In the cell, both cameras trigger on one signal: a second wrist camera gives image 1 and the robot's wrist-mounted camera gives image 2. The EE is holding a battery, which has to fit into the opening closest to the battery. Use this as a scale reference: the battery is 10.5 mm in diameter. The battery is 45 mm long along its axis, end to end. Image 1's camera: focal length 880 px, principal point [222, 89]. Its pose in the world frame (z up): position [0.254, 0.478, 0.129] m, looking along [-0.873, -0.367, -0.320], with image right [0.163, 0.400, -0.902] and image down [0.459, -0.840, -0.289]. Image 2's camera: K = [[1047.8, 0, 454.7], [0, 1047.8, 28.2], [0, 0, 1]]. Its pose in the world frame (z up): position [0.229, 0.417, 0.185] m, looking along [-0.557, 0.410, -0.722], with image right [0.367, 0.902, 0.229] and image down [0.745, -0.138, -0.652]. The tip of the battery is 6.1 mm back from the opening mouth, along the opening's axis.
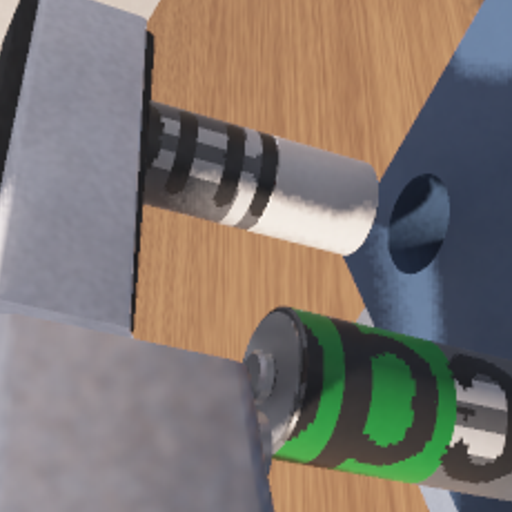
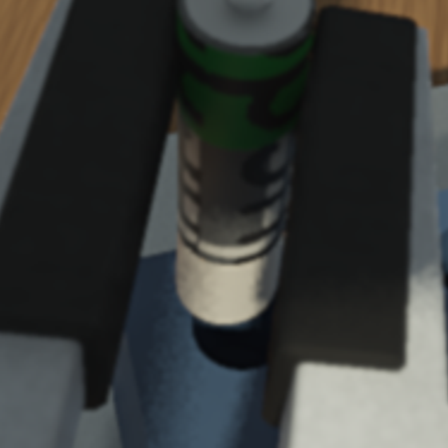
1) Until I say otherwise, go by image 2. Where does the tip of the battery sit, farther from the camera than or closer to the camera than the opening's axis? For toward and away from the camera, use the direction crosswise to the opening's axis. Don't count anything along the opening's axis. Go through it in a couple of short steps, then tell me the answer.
Image 2: tip at [227, 279], opening at [243, 322]
Image 1: tip at [356, 208], opening at [417, 223]
Let g be the gap along the axis, d the offset away from image 2's camera, and s the offset to the right in image 2
s ≈ -2.5 mm
In image 2 it looks 4.1 mm out along the axis: 0.44 g + 0.9 d + 0.02 s = 4.1
In image 1 it looks 6.7 mm out along the axis: 0.84 g + 0.34 d - 0.42 s = 6.7
Solving: g = 6.1 mm, d = 1.6 mm
=> farther
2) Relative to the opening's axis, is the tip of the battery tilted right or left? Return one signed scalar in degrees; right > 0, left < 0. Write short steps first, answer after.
Tip at [227, 279]
30 mm back along its center line: [240, 110]
If it were straight, that would be at [251, 114]
The difference has a component of 12.2 px left
At about 11.71 px/mm, that's 12.2 / 11.71 = 1.0 mm
Its tail end leans asin(1.0 / 30) = 2° that way, so its tip points right
=> 2
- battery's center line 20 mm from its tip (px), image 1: [188, 163]
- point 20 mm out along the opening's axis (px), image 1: [254, 176]
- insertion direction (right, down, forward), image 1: [0.90, 0.29, 0.32]
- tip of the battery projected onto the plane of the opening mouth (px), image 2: [223, 306]
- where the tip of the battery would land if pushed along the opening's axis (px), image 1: [402, 221]
